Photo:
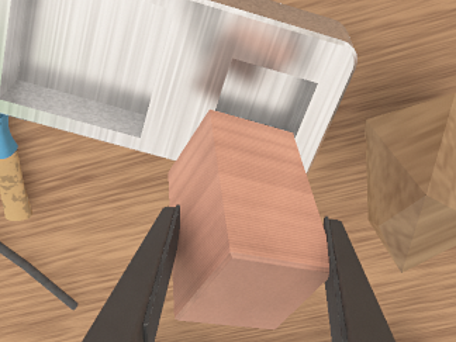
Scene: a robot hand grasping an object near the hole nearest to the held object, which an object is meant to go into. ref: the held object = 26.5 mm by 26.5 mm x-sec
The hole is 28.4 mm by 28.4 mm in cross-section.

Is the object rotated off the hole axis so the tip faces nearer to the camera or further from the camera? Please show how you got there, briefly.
If it were straight, the object would be seen about 36° from end-on
It's seen about 49° from end-on
Its tail end leans 49 - 36 = 13° further from the camera, so its tip points nearer to the camera
Final answer: nearer
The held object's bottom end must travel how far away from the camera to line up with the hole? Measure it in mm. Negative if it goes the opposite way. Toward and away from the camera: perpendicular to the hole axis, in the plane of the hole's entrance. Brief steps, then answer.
Tip at [229, 150], hole at [261, 107]
Gap along the axis ≈ 22.1 mm
Pushed straight in, it lands at [233, 110]
Its miss has a component of 3.7 px further from the camera
Scale that way ≈ 2.64 px/mm
Offset = 3.7 / 2.64 = 1.4 mm
Final answer: -1.4
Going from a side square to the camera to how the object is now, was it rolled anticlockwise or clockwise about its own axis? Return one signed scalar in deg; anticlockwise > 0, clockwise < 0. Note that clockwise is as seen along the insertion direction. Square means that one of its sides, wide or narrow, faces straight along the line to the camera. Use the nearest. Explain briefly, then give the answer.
Across its tip, its midline runs from [190, 140] to [266, 160]
Square to the camera, that would run from [186, 159] to [272, 142]
So it's rolled about 35° clockwise
Final answer: -35
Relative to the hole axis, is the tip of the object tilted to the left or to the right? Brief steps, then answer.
Tip at [229, 150]
30 mm back along its center line: [246, 247]
If it were straight, that would be at [222, 229]
The difference has a component of 25.4 px to the right
At about 4.28 px/mm, that's 25.4 / 4.28 = 5.9 mm
Its tail end leans asin(5.9 / 30) = 11° that way, so its tip points to the left
Final answer: left
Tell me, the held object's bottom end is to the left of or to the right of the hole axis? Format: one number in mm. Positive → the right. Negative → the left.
-9.0
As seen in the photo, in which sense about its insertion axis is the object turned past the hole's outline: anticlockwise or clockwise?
clockwise
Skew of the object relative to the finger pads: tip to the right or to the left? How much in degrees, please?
13° left
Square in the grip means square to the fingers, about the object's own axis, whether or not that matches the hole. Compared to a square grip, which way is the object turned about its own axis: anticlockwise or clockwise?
clockwise
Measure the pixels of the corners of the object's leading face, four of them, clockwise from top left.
[210, 109], [288, 132], [246, 186], [171, 169]
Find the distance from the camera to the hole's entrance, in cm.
16.3 cm
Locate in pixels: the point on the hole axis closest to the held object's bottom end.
[261, 148]
